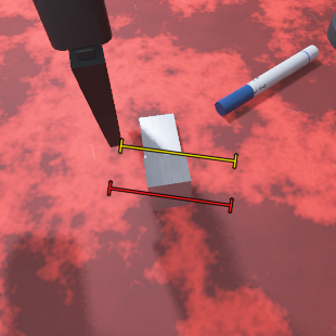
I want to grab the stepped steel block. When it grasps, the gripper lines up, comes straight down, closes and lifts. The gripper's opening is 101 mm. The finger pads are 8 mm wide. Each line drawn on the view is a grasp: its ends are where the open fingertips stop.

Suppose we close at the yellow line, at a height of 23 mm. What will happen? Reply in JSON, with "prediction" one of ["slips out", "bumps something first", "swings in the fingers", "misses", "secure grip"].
{"prediction": "misses"}
